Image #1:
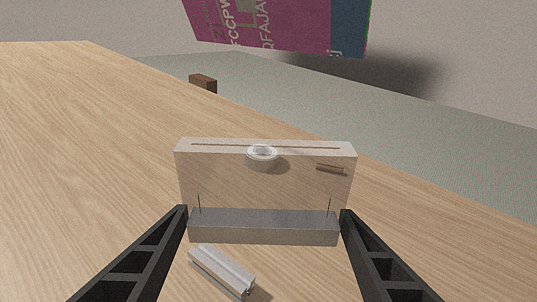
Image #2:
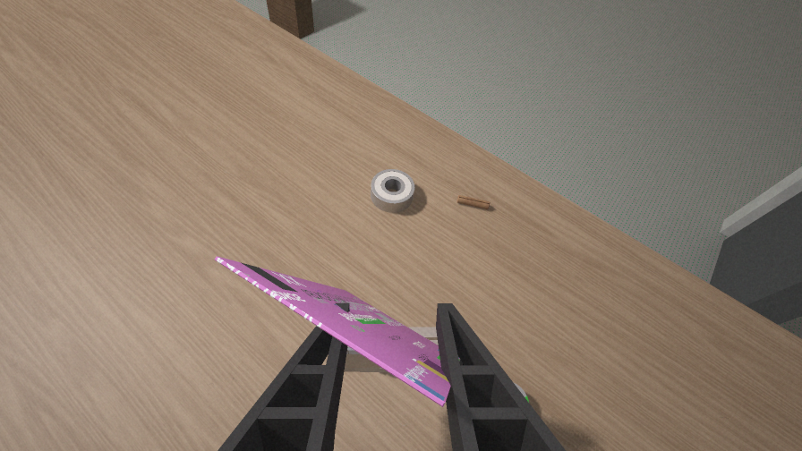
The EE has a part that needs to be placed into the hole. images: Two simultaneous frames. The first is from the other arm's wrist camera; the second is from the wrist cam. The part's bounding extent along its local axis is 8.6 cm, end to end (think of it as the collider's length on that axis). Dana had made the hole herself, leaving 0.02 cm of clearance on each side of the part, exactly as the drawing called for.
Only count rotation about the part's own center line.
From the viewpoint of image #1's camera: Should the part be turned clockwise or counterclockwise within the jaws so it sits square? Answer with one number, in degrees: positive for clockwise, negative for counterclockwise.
-29

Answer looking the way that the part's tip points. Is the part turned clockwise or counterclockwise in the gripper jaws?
clockwise

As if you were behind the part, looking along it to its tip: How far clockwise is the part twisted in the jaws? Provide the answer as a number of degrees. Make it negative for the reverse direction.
29
